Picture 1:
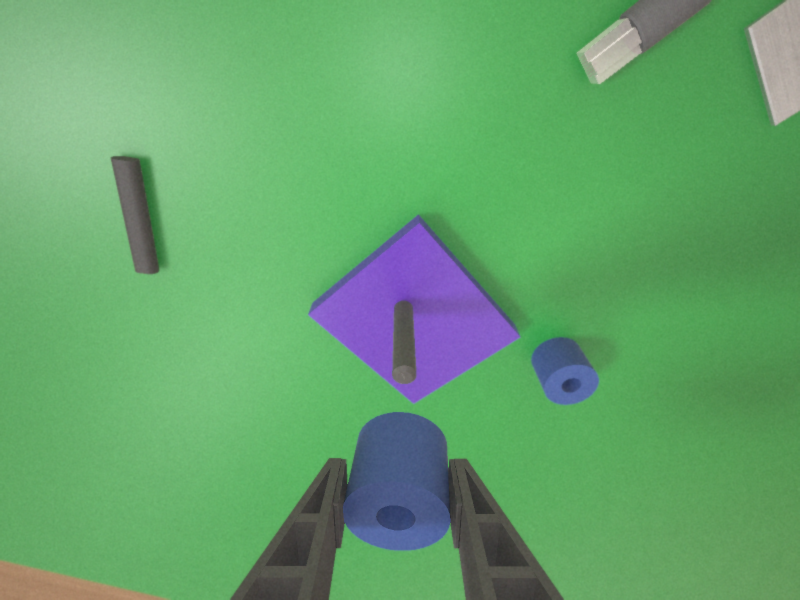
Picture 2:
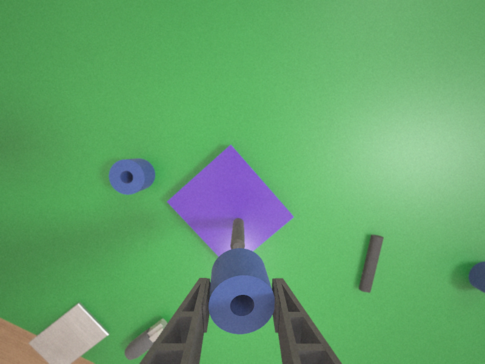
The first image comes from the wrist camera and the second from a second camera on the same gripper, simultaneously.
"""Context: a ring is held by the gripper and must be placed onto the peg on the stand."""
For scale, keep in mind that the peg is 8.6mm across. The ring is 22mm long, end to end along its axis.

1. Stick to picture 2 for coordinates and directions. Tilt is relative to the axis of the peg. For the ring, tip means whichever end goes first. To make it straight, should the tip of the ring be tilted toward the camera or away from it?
The tip should be tilted 3° away from the camera.
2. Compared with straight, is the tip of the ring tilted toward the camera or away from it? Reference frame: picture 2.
The tip is tilted 3° toward the camera.
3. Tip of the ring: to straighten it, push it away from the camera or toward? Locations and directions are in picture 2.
Away
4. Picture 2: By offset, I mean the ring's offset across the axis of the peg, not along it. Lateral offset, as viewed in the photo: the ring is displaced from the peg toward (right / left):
Right
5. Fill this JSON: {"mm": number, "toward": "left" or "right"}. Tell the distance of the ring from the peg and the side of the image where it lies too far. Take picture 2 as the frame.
{"mm": 1, "toward": "right"}
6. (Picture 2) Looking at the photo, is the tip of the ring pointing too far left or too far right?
It's pointing too far left.
